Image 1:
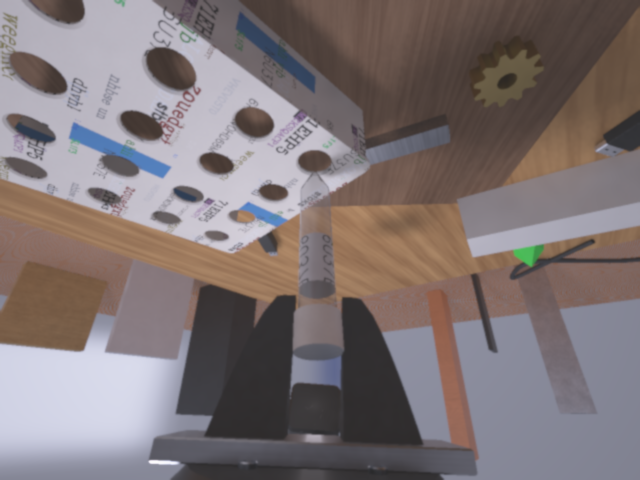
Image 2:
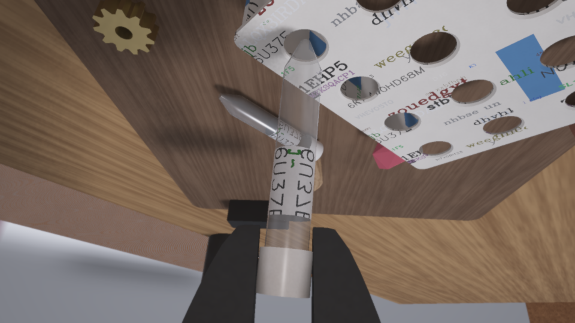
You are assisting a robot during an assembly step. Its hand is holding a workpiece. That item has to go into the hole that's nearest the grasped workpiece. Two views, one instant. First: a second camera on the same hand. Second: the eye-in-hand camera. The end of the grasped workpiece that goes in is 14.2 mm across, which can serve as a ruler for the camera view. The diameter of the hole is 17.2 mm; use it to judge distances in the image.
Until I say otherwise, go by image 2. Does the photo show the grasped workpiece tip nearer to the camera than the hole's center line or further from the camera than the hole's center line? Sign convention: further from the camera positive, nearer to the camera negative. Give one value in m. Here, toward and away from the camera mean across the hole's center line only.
-0.0056
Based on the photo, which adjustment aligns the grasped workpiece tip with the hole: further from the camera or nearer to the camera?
further
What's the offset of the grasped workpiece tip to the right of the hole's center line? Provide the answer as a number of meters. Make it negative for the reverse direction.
0.0002
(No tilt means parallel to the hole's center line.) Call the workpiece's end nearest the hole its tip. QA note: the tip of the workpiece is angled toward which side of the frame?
Right
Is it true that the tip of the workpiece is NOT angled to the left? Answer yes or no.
yes
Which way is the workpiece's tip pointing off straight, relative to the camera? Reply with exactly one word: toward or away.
toward
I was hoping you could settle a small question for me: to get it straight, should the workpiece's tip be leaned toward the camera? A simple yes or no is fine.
No
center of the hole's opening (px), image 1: x=314, y=163
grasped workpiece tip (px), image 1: x=314, y=174
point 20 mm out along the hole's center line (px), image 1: x=314, y=196
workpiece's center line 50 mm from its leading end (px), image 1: x=316, y=252
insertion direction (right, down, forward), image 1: [0.00, -0.88, 0.47]
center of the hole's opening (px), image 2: x=304, y=48
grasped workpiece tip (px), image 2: x=305, y=41
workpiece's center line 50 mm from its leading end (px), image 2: x=294, y=166
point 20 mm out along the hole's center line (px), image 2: x=302, y=87
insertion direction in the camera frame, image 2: [0.07, -0.88, 0.47]
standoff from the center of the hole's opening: 0.0024 m
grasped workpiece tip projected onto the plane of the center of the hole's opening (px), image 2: x=305, y=37
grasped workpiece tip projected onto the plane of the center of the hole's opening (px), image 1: x=314, y=170
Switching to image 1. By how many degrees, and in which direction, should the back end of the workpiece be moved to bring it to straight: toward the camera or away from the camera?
11°, away from the camera
